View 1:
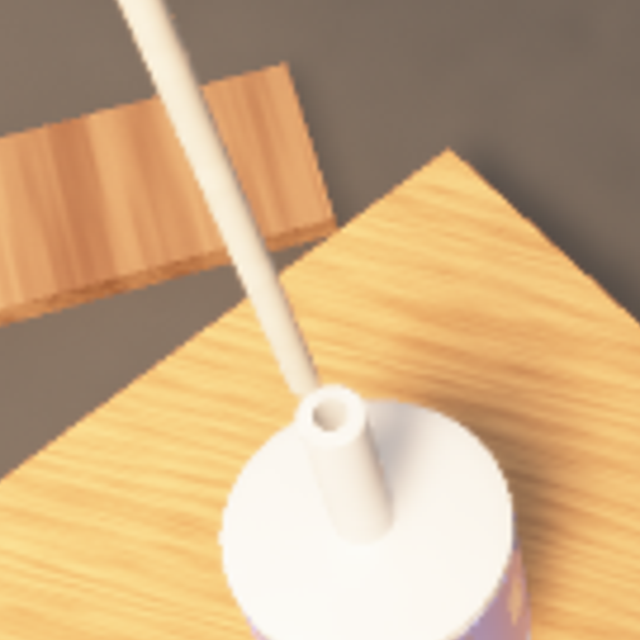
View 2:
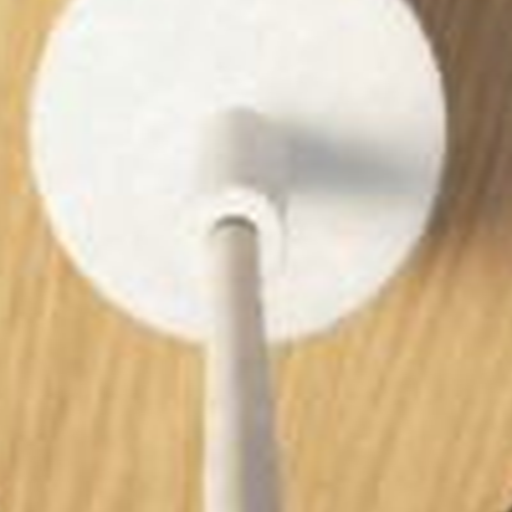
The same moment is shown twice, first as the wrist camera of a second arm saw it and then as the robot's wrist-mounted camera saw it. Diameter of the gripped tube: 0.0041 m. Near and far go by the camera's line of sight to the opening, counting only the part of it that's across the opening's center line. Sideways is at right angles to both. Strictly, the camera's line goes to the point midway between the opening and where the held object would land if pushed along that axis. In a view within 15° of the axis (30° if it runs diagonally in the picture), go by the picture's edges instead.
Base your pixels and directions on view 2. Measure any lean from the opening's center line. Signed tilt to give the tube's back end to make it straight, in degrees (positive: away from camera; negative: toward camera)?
+3°
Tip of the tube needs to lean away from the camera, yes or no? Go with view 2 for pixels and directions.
No
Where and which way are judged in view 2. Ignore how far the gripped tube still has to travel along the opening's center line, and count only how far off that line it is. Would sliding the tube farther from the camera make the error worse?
No
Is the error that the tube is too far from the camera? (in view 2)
No
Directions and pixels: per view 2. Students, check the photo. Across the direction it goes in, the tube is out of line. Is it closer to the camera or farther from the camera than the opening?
Closer
